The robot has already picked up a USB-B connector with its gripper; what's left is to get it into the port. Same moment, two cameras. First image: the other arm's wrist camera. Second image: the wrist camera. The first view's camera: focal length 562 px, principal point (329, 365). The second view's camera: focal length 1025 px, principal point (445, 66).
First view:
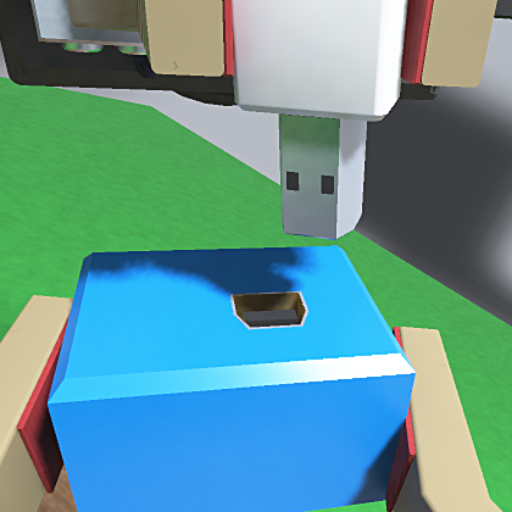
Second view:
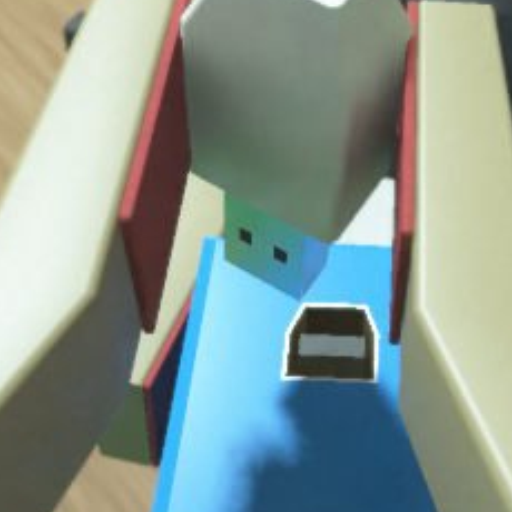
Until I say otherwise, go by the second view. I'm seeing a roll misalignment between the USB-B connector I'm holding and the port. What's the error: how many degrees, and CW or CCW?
27° CW
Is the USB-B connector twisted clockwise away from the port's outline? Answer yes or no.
Yes
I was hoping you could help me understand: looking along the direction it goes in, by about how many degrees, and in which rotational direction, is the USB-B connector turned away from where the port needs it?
27° clockwise
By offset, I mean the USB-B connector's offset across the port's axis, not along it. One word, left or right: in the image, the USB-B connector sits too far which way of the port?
left
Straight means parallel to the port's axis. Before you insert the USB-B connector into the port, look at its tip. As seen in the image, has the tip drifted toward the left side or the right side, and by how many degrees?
The left side, 3 degrees
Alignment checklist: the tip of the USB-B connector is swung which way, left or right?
left
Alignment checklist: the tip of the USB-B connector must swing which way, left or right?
right
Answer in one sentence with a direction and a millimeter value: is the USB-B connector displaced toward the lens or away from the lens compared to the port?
It is displaced 2.5 mm away from the lens.
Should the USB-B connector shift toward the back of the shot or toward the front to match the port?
Toward the front
